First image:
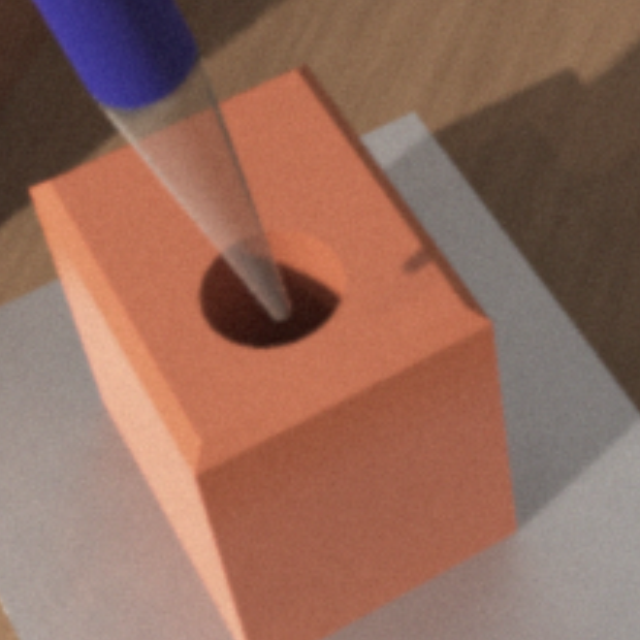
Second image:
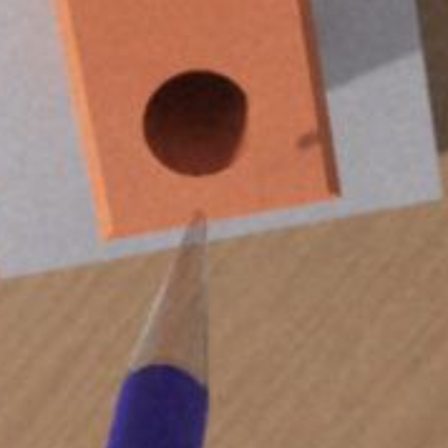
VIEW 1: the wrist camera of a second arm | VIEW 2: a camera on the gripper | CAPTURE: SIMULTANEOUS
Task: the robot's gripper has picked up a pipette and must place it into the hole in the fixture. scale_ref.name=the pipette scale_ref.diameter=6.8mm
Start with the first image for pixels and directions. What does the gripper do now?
Swing the pipette's tail end 9° to the right and 5° further from the camera, pivoting on its tip. Move the pipette 7.1 mm further from the camera. Then guide it straight in.

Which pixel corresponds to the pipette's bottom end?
(282, 311)

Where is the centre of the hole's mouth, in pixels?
(272, 288)

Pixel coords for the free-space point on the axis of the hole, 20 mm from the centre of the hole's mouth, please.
(230, 113)

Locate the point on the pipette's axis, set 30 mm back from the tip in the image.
(147, 74)

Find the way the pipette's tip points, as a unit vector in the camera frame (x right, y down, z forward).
[0.15, 0.56, 0.81]

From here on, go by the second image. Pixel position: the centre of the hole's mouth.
(198, 123)

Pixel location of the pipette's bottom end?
(199, 217)

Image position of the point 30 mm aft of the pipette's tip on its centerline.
(165, 393)

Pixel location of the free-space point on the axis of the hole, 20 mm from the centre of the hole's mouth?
(215, 199)

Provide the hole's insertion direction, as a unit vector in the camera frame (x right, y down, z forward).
[-0.02, -0.25, 0.97]

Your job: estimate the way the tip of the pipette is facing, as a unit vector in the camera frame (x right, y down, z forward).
[0.14, -0.32, 0.94]

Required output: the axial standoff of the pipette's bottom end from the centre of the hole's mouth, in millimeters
6.3 mm

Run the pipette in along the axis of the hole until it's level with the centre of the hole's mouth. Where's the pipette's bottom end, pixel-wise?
(194, 192)

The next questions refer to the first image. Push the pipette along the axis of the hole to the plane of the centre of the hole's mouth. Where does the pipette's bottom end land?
(294, 362)

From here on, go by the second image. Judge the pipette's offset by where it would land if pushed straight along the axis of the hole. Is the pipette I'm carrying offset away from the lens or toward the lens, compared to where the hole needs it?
It's offset away from the lens.

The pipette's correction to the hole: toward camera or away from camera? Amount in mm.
Toward camera, 6.9 mm.
